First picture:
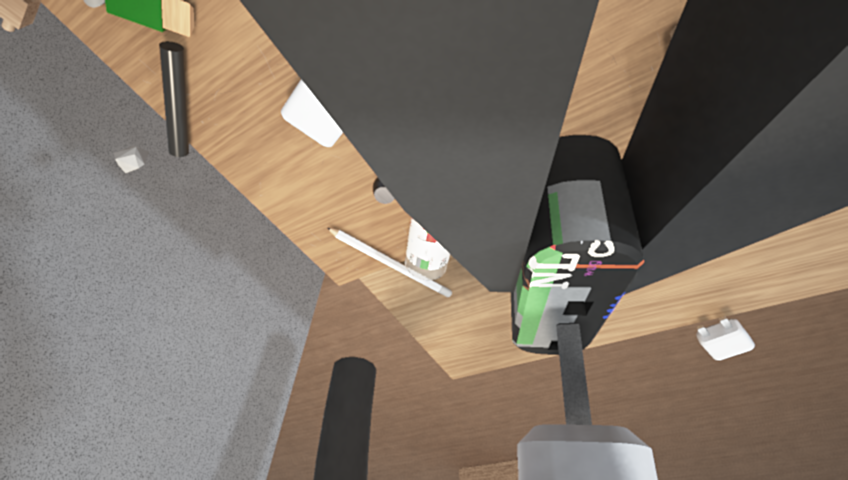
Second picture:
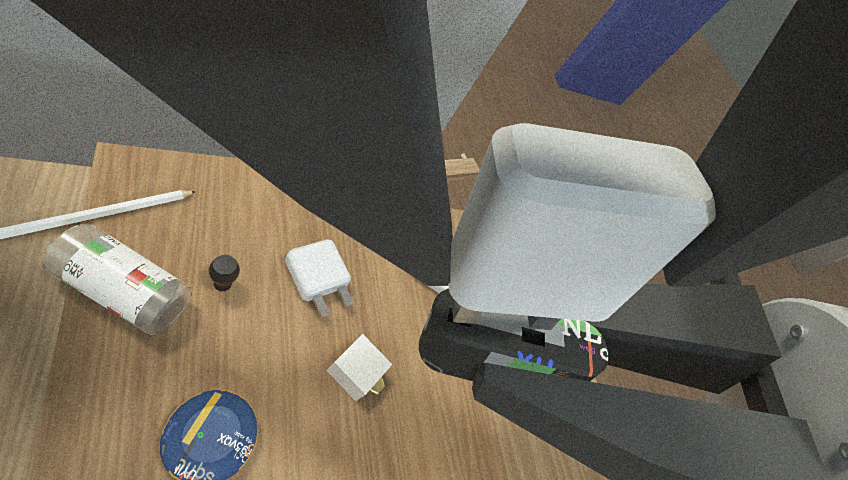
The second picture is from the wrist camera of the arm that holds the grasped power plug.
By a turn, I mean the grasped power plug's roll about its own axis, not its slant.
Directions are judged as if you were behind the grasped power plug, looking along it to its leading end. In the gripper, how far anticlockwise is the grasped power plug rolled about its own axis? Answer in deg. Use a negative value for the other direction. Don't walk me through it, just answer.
5
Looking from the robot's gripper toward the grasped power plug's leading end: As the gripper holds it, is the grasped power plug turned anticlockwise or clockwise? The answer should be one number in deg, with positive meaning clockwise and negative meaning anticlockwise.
-5
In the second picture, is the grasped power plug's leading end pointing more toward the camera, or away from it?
Away
